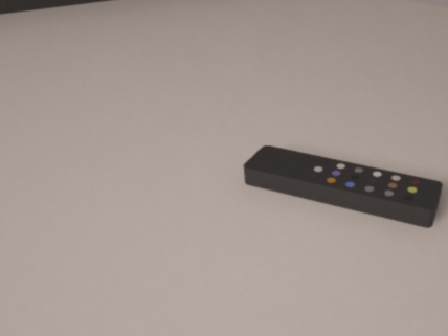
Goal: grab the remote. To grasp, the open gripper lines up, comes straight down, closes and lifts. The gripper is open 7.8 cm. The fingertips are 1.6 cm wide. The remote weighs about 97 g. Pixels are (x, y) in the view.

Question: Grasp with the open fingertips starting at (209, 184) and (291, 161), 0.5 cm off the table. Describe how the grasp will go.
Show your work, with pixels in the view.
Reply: Way in: a finger hits the remote at (296, 153).
Answer: A finger hits the remote on the way in.
